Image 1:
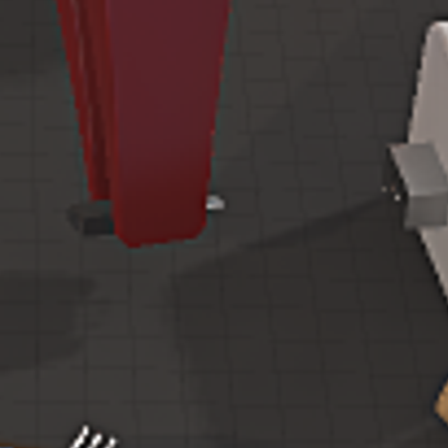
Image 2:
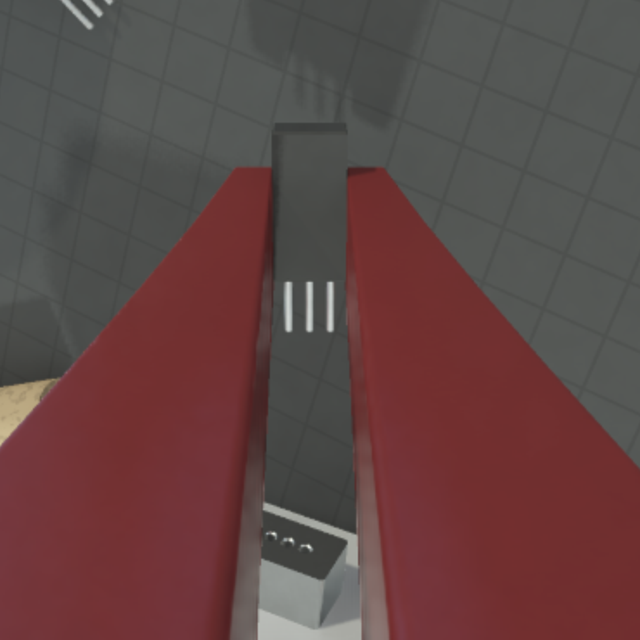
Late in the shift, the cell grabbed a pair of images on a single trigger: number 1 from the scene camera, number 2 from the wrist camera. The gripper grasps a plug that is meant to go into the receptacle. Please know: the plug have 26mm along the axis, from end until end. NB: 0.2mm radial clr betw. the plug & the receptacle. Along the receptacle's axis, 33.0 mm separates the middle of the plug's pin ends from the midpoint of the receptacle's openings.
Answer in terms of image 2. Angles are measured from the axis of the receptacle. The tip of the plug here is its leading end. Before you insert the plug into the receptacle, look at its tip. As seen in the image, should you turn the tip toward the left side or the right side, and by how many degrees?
The left side, 5 degrees
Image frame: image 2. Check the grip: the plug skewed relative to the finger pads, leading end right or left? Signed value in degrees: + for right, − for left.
0
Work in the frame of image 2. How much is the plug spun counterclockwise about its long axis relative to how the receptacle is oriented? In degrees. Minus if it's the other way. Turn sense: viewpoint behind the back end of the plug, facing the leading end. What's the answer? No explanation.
23
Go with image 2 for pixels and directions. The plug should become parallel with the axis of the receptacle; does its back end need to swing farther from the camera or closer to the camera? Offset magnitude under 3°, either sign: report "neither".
neither
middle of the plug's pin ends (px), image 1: [218, 201]
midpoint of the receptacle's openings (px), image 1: [395, 187]
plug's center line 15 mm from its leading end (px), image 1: [137, 212]
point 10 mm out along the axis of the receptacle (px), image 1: [342, 191]
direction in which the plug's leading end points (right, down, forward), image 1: [0.93, -0.12, 0.34]
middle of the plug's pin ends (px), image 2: [309, 329]
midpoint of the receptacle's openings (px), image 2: [287, 542]
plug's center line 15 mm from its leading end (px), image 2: [309, 217]
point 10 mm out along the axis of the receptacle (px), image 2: [294, 481]
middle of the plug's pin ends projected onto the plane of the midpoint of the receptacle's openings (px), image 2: [287, 543]
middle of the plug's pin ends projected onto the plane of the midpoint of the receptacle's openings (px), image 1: [395, 186]
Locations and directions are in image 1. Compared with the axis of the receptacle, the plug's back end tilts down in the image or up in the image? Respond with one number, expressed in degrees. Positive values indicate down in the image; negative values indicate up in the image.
3
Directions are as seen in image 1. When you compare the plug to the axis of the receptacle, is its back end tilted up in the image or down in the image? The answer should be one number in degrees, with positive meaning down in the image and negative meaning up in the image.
3
